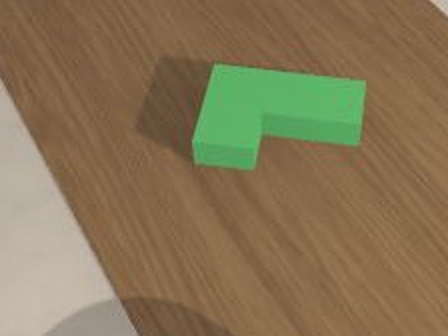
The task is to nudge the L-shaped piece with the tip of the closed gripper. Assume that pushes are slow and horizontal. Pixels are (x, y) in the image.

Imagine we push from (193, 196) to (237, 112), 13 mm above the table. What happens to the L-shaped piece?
It slides, and turns clockwise by about 25° (seen from above).

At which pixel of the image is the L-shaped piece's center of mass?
(272, 111)
